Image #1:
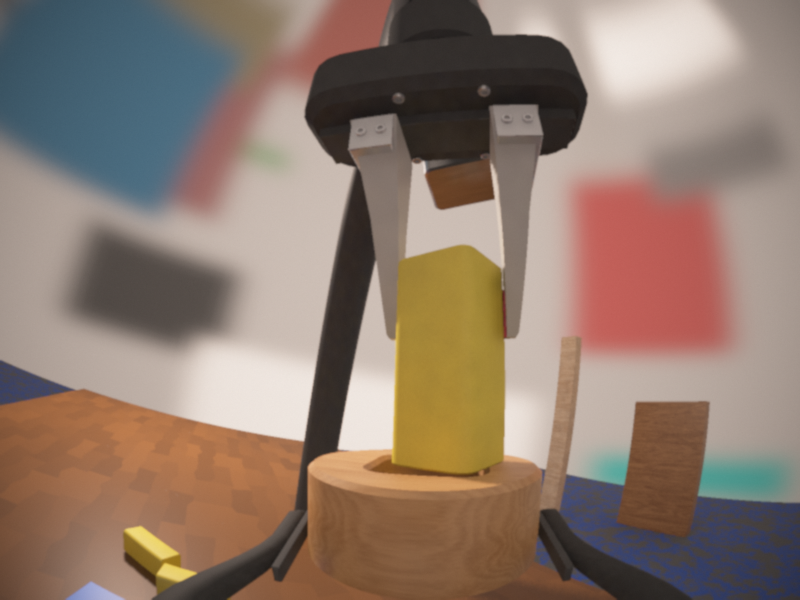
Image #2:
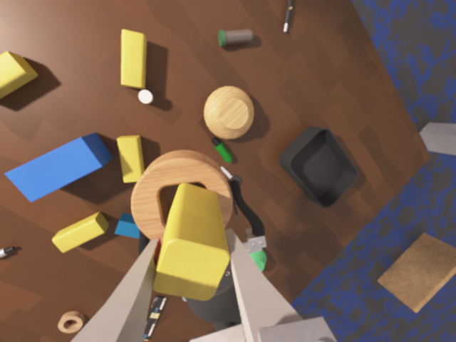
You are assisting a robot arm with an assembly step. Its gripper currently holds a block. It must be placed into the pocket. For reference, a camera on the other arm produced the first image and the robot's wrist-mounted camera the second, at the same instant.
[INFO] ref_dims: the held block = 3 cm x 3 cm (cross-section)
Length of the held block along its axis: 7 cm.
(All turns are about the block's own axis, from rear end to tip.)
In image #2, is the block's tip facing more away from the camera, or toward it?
Away

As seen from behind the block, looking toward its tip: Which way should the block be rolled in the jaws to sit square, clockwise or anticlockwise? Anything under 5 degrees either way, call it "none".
Anticlockwise

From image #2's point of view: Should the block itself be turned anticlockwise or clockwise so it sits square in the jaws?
Anticlockwise
